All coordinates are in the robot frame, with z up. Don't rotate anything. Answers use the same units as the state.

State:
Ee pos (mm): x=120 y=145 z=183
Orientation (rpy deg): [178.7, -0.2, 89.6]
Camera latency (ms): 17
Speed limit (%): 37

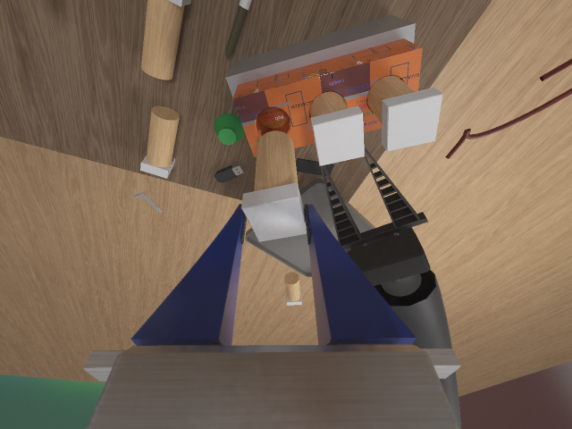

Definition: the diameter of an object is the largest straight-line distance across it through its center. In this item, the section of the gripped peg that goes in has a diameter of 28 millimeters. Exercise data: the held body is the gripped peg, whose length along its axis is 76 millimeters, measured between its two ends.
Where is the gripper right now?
x=120 y=145 z=183
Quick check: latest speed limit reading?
37%
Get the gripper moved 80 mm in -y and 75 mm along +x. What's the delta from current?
x=75 y=-80 z=0
